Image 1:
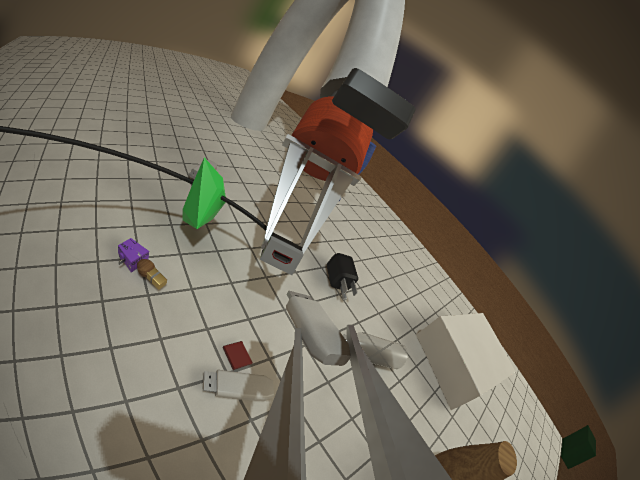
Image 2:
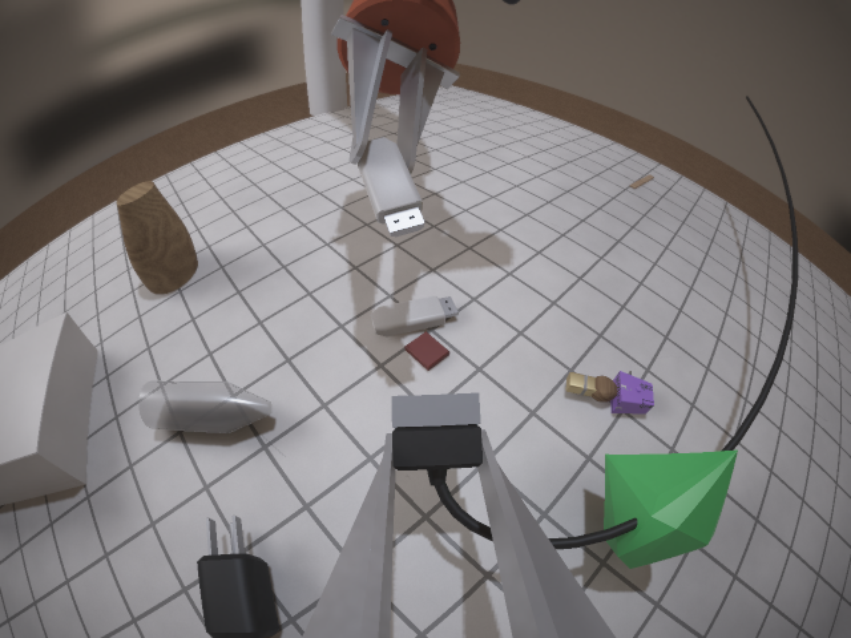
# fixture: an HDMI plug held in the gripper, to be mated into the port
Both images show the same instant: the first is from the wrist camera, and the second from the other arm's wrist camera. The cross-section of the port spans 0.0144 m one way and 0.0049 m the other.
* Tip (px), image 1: (297, 296)
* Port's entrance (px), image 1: (281, 257)
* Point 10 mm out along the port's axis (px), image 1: (281, 262)
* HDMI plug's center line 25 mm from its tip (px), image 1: (314, 324)
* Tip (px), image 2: (407, 231)
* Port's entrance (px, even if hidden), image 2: (434, 397)
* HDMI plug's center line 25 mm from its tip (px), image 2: (388, 184)
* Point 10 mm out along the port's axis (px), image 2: (433, 369)
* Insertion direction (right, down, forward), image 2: [0.04, 0.95, -0.32]
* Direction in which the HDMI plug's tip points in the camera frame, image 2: [0.34, 0.90, -0.28]
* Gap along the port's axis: 6.35 cm
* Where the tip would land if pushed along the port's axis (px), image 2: (411, 397)
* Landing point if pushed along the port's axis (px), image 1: (293, 257)
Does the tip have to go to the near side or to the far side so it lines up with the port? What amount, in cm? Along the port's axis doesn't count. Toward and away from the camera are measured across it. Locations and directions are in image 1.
0.05 cm to the near side
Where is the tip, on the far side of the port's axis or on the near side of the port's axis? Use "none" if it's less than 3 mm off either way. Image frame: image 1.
none
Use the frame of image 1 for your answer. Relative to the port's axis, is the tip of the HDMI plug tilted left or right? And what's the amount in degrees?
16° left
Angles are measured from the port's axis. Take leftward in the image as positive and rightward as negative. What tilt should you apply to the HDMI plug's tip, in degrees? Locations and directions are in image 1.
-16°
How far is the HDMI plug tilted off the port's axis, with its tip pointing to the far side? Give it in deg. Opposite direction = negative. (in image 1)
-8
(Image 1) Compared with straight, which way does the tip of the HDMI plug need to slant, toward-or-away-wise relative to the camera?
Away from the camera
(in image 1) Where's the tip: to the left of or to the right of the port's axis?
Right
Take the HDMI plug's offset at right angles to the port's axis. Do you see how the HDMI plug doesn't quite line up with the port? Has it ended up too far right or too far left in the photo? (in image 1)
It's ended up too far right.
